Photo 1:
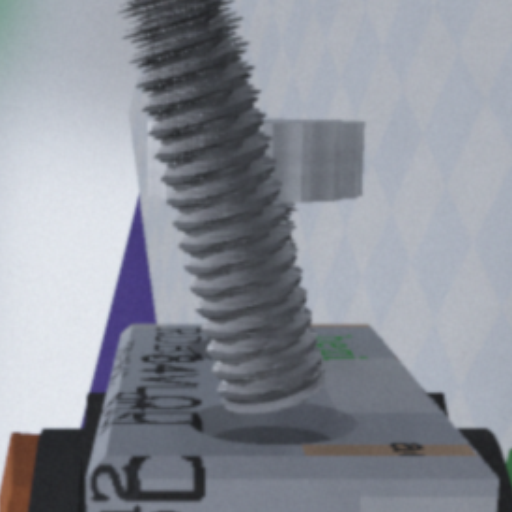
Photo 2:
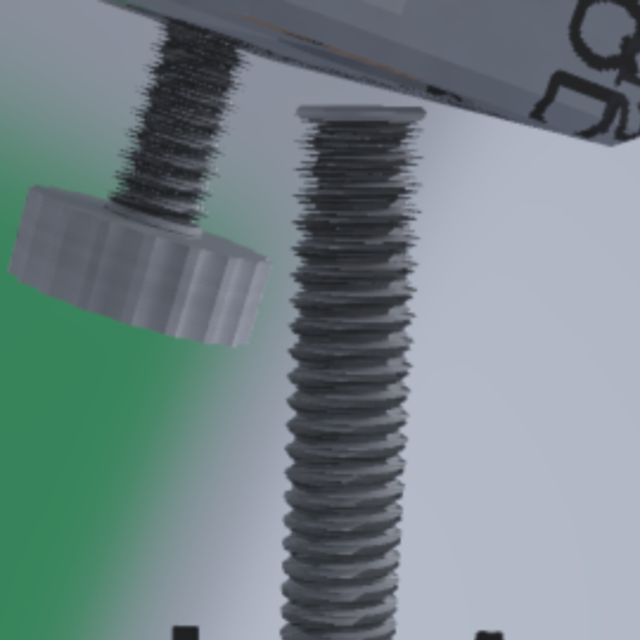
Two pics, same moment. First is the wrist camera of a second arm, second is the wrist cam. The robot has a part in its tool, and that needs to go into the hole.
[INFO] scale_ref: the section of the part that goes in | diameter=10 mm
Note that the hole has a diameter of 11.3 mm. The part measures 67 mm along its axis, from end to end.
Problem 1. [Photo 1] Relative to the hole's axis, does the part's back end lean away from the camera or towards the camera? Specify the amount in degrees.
towards, 8 degrees

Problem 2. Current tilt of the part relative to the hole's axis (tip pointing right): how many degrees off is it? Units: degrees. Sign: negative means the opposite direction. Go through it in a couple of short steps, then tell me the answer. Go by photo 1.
Tip at [274, 393]
30 mm back along its center line: [190, 56]
If it were straight, that would be at [282, 43]
The difference has a component of 90.4 px left
At about 12.19 px/mm, that's 90.4 / 12.19 = 7.4 mm
Its back end leans asin(7.4 / 30) = 14° that way, so its tip points right
Final answer: 14

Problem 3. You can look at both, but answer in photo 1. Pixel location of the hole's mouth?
[272, 421]

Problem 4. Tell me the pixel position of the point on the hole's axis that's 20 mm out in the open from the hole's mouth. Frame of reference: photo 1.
[277, 196]

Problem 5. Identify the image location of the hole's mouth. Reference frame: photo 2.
[375, 71]

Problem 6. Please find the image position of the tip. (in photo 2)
[361, 106]

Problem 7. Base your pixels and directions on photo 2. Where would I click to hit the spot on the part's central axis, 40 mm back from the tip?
[338, 615]

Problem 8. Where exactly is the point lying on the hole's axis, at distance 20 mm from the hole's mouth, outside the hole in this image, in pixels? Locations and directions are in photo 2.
[291, 333]

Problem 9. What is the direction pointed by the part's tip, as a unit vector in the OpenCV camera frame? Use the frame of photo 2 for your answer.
[0.01, -0.94, -0.34]

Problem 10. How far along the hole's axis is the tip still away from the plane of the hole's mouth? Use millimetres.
2.6 mm

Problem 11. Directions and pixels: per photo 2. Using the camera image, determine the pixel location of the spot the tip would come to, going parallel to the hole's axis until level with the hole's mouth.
[372, 70]

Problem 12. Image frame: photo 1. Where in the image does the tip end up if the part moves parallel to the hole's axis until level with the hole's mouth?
[273, 420]
